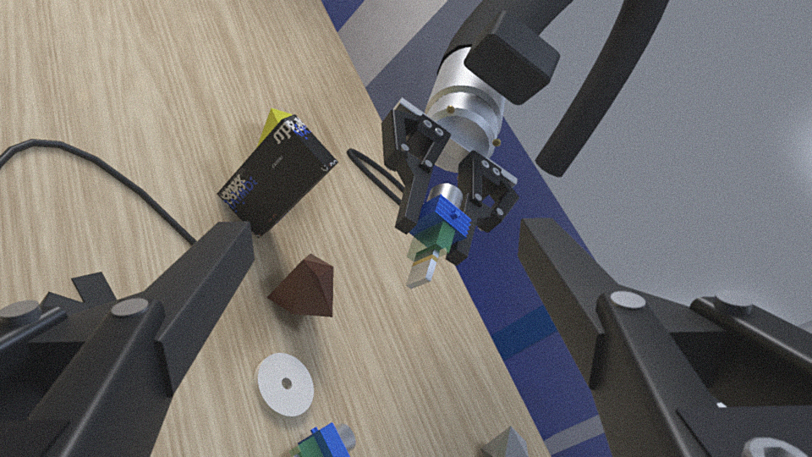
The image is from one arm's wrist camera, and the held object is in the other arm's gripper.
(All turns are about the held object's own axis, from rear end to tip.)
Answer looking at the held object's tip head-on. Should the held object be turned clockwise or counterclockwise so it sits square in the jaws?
Counterclockwise

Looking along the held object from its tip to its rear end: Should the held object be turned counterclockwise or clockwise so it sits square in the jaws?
Counterclockwise

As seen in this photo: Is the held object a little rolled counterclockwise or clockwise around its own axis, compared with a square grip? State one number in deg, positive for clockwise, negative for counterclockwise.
10
